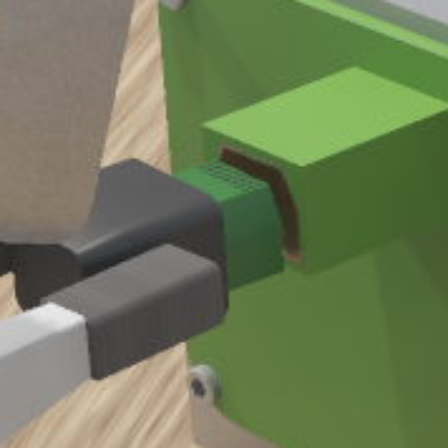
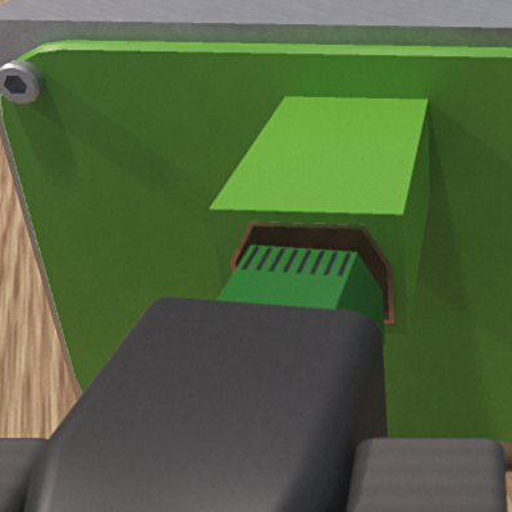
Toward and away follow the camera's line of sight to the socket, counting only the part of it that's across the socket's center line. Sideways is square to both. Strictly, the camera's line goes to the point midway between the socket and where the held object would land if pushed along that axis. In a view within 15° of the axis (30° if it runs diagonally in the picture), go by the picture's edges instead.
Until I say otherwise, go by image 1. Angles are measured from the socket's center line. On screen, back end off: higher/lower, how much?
Higher, 2°

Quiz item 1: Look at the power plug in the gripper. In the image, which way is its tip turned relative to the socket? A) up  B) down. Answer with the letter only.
B

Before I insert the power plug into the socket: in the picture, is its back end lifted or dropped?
Lifted

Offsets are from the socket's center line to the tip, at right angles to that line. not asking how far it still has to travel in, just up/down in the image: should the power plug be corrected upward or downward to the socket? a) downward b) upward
b

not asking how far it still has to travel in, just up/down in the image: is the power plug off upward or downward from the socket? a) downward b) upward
a

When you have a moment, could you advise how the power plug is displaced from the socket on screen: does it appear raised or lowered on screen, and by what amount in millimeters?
Lowered, 1.0 mm

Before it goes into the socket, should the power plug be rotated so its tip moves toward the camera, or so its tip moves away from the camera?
It should be rotated so its tip moves away from the camera.
